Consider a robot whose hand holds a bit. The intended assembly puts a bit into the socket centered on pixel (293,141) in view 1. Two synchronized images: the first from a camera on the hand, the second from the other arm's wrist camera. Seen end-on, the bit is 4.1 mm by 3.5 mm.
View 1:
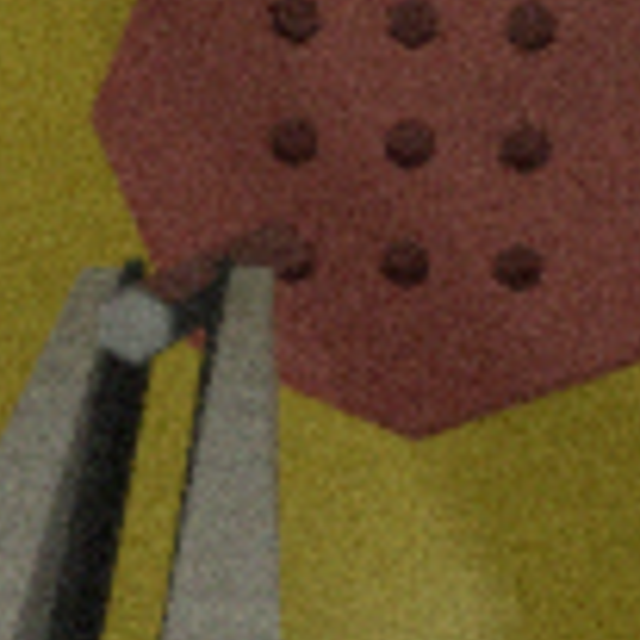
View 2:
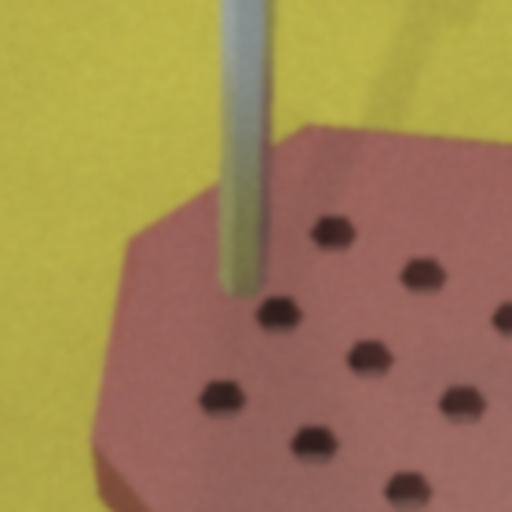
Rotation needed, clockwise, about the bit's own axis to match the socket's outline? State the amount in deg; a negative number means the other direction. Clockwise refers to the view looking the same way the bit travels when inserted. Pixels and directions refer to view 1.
+2
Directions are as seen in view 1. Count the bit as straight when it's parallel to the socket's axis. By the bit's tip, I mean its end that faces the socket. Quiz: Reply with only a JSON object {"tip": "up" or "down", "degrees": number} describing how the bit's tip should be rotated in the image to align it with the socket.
{"tip": "up", "degrees": 11}
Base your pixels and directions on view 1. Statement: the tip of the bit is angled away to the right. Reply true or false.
true
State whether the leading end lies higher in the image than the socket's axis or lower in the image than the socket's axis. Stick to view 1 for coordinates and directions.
lower
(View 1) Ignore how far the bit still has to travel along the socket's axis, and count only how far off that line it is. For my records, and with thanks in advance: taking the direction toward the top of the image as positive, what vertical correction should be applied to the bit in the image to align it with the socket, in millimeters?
+5.0 mm
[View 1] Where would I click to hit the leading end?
[279, 245]
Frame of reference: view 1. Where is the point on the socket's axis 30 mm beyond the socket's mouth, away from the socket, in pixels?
[264, 247]
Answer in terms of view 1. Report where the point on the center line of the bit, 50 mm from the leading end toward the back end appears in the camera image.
[144, 319]
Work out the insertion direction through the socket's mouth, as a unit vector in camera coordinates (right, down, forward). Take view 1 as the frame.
[0.00, -0.32, 0.95]
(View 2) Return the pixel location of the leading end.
[243, 283]
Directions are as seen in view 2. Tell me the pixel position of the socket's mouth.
[278, 315]
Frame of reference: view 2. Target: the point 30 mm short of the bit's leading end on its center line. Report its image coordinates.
[248, 9]
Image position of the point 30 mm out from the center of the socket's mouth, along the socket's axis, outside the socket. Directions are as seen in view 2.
[271, 115]
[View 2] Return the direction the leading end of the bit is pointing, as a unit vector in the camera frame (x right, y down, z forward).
[-0.02, 0.71, 0.70]
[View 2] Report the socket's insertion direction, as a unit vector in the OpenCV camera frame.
[0.02, 0.55, 0.83]
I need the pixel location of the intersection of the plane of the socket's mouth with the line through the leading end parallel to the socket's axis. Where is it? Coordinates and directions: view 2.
[247, 358]
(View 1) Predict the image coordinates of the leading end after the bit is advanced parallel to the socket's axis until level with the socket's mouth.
[290, 203]
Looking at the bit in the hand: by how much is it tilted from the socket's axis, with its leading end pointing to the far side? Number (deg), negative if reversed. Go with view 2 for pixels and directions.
-12
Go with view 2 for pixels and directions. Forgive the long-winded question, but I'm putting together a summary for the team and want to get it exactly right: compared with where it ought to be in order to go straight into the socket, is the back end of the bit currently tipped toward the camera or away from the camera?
Away
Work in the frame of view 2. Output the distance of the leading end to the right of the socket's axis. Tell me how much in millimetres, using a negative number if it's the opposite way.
-2.8
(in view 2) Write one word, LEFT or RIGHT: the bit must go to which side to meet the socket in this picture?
RIGHT
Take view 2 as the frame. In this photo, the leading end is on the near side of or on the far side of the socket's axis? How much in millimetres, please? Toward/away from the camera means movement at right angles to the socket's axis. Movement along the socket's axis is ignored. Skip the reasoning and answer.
near side, 4.1 mm
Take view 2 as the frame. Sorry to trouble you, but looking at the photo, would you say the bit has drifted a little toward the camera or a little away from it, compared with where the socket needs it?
toward
